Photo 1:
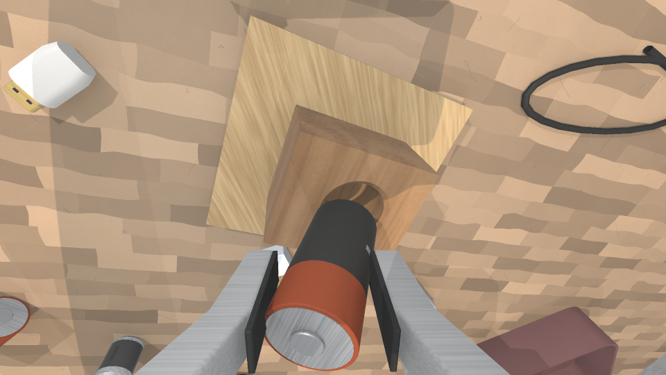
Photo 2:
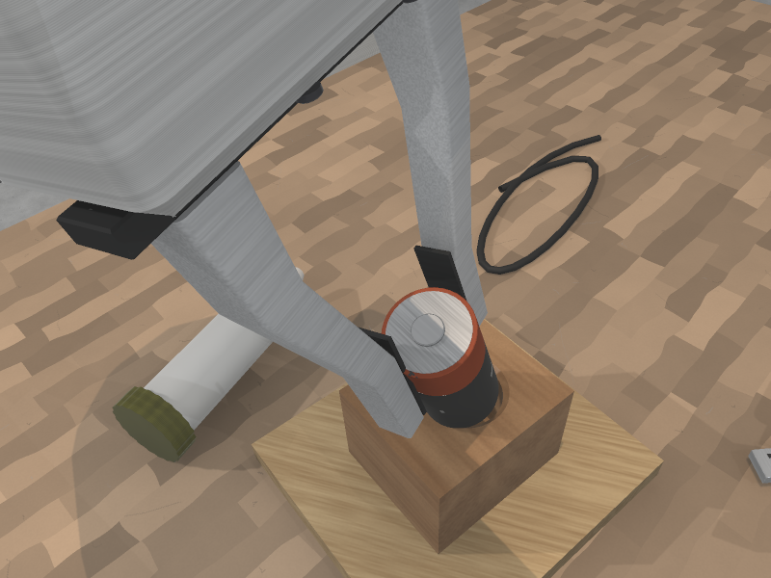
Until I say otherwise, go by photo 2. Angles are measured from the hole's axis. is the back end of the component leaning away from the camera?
no
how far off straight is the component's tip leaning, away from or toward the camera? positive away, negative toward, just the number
+19°
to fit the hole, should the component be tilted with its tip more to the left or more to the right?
left
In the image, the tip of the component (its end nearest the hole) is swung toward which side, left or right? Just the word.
right
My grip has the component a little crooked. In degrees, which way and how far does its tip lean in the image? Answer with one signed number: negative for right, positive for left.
-10°
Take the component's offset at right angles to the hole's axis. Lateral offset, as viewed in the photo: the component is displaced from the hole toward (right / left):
Left
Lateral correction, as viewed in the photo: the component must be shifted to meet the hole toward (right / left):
Right
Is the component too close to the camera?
Yes.
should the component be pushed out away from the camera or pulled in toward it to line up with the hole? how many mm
pushed out away from the camera, 5.6 mm
